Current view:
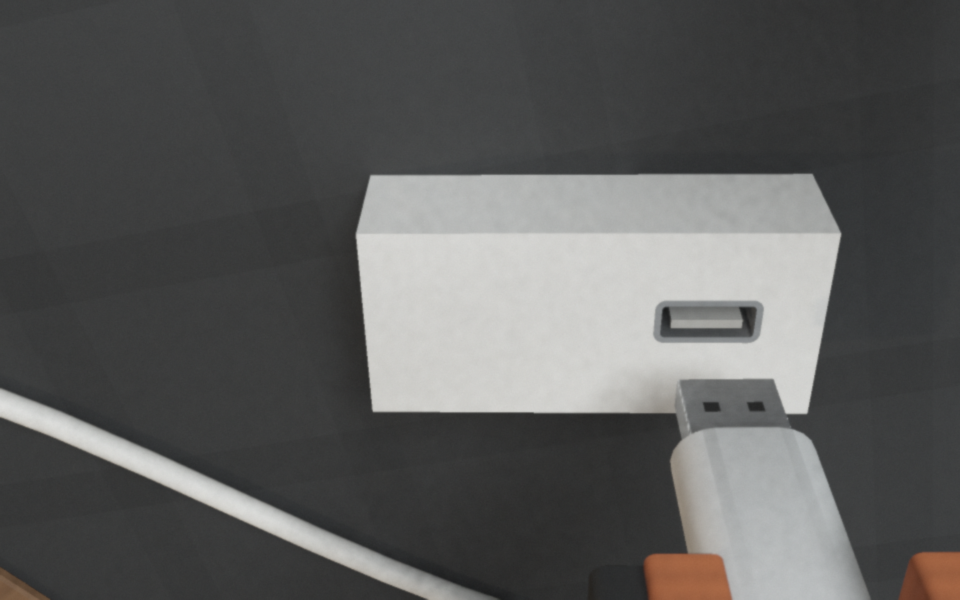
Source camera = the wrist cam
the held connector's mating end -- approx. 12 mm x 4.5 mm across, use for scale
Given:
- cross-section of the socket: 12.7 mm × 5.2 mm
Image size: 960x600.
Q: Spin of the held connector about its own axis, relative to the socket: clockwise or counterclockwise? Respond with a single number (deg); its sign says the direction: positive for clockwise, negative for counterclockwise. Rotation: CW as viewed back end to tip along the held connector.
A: 0

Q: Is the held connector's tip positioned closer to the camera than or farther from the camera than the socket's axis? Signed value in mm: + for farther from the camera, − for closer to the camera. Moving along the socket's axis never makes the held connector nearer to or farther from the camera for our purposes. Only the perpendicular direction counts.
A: 1

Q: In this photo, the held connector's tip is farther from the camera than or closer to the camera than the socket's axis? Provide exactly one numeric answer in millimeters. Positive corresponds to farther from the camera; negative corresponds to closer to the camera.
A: 1

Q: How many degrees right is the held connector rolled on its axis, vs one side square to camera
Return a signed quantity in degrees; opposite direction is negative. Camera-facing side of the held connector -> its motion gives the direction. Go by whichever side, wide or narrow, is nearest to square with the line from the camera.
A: 18
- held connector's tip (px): (723, 391)
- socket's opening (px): (707, 321)
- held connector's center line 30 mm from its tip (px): (775, 574)
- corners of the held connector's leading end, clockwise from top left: (676, 378), (774, 377), (769, 405), (674, 406)
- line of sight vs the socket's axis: 36 degrees
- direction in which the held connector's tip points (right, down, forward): [0.01, -0.55, 0.83]
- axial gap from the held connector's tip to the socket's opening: 14 mm
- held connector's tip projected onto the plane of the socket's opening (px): (707, 327)
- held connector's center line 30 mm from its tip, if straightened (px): (768, 574)
